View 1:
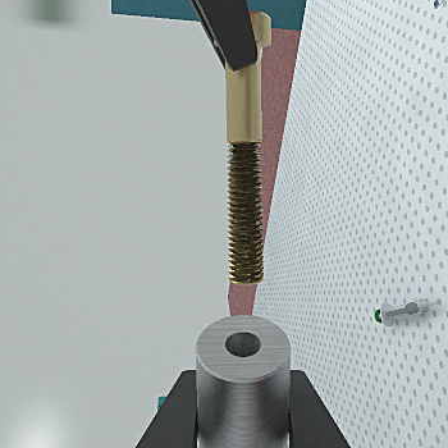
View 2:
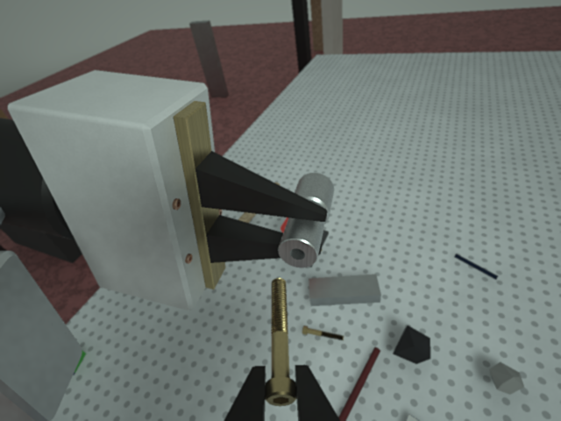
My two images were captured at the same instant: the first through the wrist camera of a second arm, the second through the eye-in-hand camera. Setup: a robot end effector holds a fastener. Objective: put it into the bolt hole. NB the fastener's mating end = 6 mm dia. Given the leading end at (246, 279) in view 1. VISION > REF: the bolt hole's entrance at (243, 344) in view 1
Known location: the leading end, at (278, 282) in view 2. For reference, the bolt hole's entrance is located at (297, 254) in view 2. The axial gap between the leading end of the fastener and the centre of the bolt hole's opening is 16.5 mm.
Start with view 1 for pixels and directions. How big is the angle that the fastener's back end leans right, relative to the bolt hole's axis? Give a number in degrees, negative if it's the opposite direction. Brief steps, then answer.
Leading end at (246, 279)
30 mm back along its center line: (243, 99)
If it were straight, that would be at (246, 103)
The difference has a component of 2.6 px left
At about 6.39 px/mm, that's 2.6 / 6.39 = 0.4 mm
Its back end leans asin(0.4 / 30) = 1° that way, so its leading end points right
Final answer: -1
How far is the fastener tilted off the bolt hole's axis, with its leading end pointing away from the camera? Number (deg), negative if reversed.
-15
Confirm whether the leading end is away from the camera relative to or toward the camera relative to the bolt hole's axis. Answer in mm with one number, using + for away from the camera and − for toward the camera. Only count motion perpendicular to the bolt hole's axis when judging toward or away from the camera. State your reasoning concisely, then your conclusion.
View 1: leading end at (246, 279), bolt hole at (243, 344)
View 2: leading end at (278, 282), bolt hole at (297, 254)
Let g be the gap along the axis, d the offset away from view 1's camera, and s the offset to the right in view 1
s ≈ 0.5 mm
In view 1 it looks 9.8 mm out along the axis: 0.77 g + 0.64 d = 9.8
In view 2 it looks -4.3 mm across the axis (right is positive): 0.99 d + 0.12 s = -4.3
Solving: g = 16.4 mm, d = -4.4 mm
Final answer: -4.4
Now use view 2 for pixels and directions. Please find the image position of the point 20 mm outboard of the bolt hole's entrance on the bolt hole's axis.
(287, 290)
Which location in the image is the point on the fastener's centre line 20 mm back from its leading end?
(279, 327)
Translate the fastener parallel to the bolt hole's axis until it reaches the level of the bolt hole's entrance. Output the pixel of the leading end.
(287, 253)
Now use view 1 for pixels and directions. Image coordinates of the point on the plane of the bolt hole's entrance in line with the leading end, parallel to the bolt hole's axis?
(246, 361)
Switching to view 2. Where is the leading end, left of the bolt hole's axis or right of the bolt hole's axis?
Left
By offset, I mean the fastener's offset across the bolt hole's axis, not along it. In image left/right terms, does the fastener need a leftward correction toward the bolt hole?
No
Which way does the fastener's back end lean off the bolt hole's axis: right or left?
Right
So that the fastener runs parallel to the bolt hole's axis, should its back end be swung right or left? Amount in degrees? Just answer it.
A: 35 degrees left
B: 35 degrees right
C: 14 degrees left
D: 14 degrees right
C
